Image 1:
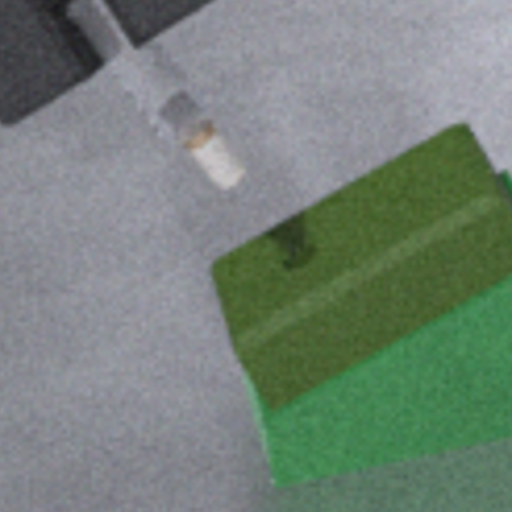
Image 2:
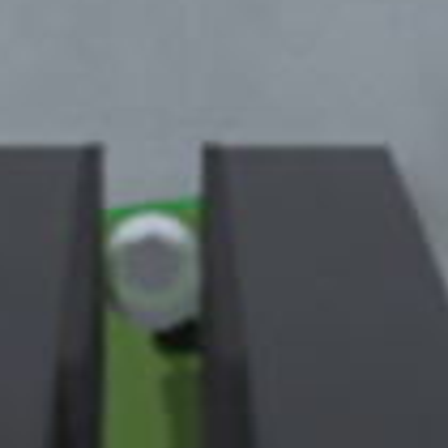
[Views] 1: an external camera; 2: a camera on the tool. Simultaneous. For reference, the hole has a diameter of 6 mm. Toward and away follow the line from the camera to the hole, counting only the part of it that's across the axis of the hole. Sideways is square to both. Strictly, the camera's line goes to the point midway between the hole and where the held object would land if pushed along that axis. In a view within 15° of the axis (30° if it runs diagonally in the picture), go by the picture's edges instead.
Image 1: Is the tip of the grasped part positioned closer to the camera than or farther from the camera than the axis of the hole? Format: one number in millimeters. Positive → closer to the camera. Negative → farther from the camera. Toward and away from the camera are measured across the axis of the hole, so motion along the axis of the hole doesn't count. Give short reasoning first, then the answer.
Tip at (232,177), hole at (300,257)
Gap along the axis ≈ 22.7 mm
Pushed straight in, it lands at (304,290)
Its miss has a component of 30.3 px closer to the camera
Scale that way ≈ 3.01 px/mm
Offset = 30.3 / 3.01 = 10.1 mm
=> +10.1
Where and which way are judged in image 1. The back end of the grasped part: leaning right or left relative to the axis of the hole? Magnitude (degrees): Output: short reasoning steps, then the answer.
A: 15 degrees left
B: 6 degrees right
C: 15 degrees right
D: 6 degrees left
Tip at (232,177)
30 mm back along its center line: (115,32)
If it were straight, that would be at (133,22)
The difference has a component of 20.7 px left
At about 6.88 px/mm, that's 20.7 / 6.88 = 3.0 mm
Its back end leans asin(3.0 / 30) = 6° that way, so its tip points right
=> D
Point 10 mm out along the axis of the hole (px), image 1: (269,208)
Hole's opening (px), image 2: (177,337)
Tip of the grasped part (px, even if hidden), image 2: (152,254)
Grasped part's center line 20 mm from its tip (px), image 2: (152,267)
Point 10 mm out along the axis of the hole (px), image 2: (169,346)
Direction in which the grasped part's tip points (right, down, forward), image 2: [0.00, 0.02, 1.00]
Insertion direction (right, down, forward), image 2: [0.11, 0.02, 0.99]
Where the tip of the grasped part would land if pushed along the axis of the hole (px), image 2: (173,245)
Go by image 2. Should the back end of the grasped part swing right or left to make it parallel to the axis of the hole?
Left
